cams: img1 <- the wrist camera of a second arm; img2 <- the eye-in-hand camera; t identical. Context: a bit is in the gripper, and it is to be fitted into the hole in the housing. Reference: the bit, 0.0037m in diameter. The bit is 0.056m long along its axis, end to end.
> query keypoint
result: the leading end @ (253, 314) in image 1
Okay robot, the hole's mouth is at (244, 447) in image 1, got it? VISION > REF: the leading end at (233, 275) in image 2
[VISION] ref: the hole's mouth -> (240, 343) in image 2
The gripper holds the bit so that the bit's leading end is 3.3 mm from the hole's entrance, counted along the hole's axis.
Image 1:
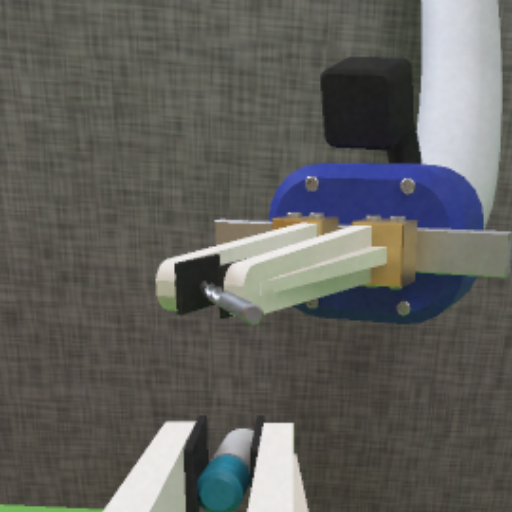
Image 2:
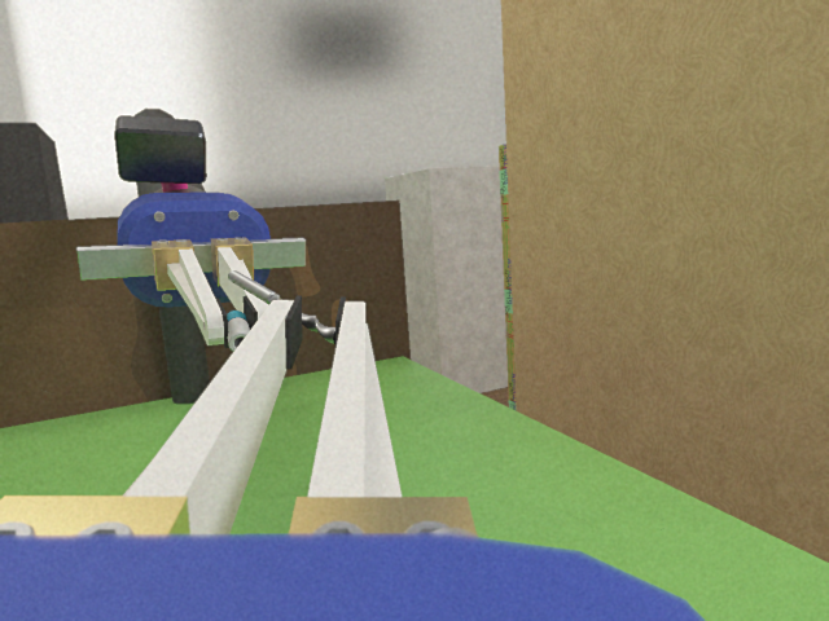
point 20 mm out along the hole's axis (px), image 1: (260, 418)
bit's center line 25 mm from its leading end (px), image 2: (273, 299)
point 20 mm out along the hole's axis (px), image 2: (246, 368)
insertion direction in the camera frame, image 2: [-0.34, -0.32, 0.88]
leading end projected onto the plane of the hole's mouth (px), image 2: (232, 272)
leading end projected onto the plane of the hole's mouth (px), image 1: (250, 317)
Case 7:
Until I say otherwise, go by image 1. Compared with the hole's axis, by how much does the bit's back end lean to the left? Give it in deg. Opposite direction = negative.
+21.1
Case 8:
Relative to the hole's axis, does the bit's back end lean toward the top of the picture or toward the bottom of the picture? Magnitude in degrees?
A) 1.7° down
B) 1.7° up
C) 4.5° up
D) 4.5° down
A
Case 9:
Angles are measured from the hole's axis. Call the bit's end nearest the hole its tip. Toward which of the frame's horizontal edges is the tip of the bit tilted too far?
Toward the top edge
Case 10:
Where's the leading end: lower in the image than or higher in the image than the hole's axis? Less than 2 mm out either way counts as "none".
higher
